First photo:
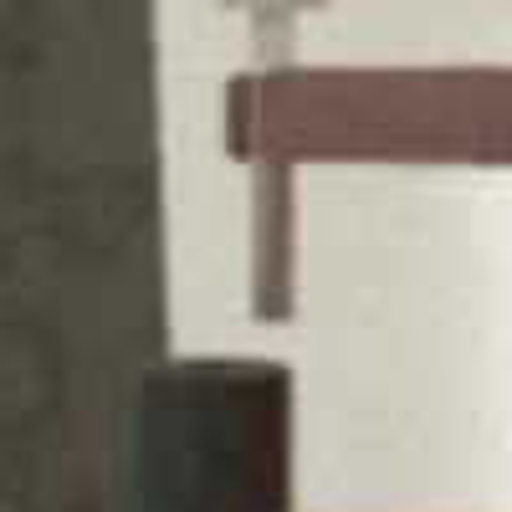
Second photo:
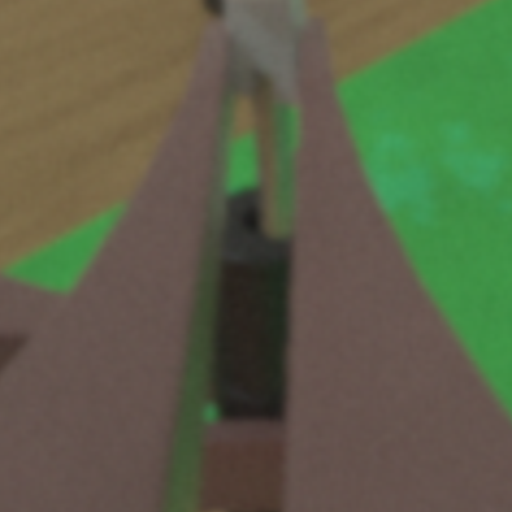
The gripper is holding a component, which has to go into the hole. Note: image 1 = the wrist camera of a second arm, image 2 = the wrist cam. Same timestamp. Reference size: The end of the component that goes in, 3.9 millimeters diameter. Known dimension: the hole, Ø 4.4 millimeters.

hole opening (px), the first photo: (214, 364)
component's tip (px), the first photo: (273, 321)
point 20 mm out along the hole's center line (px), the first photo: (215, 121)
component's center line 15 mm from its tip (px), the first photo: (272, 144)
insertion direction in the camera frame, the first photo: [0.00, 1.00, -0.08]
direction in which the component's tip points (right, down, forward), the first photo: [0.00, 1.00, -0.09]
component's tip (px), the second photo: (279, 225)
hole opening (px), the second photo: (261, 219)
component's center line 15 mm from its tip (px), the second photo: (270, 87)
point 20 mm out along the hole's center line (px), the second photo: (249, 41)
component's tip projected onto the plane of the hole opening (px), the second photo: (281, 253)
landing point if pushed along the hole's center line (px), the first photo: (273, 358)
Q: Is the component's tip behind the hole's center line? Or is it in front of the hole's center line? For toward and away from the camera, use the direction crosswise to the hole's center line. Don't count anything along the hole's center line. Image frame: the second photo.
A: in front
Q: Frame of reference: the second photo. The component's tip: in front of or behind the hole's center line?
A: in front
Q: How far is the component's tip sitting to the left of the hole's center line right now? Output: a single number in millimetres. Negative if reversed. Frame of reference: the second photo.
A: -1.7
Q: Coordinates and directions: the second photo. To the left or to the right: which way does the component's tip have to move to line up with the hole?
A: left
